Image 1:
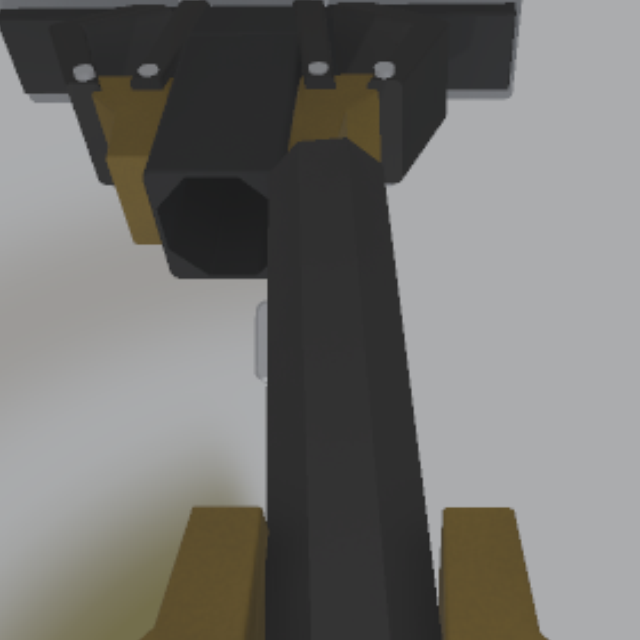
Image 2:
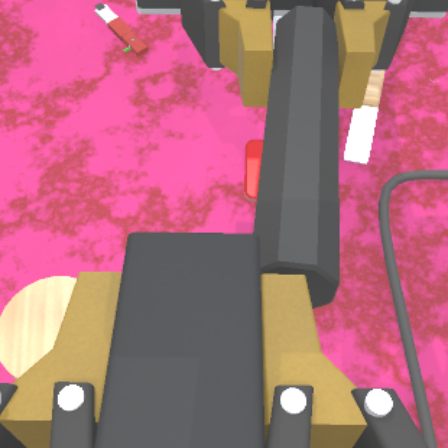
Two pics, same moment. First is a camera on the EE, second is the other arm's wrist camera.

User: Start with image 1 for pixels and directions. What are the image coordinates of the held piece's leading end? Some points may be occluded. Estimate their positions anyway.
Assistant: [327, 186]
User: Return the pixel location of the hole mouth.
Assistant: [222, 229]
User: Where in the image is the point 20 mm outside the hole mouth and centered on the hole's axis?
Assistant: [209, 292]
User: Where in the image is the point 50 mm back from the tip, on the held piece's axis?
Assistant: [338, 369]
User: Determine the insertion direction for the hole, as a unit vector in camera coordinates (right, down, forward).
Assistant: [0.02, -0.81, 0.59]
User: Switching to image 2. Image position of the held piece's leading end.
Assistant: [291, 290]
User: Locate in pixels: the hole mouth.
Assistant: [196, 268]
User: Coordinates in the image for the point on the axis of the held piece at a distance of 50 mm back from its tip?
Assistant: [299, 152]
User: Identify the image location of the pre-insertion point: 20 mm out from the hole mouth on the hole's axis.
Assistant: [200, 204]
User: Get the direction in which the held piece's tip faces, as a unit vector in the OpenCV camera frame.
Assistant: [-0.11, 0.81, -0.58]
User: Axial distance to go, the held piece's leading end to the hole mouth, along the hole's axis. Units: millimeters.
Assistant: 1 mm
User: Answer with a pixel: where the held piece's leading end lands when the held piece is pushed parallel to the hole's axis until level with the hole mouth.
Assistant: [291, 294]
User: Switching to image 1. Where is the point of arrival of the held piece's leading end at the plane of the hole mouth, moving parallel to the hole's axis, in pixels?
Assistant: [328, 182]
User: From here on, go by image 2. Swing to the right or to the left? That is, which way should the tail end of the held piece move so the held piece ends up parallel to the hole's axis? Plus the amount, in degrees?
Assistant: left, 6°
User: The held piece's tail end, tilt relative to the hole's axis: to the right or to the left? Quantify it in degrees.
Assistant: right, 6°
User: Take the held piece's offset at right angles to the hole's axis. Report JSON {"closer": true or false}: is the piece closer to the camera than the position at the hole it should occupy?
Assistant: {"closer": false}
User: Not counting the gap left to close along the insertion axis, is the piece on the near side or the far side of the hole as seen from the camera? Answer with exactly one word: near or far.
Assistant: far
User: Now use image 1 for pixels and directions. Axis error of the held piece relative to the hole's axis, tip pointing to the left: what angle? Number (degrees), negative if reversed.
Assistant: 6
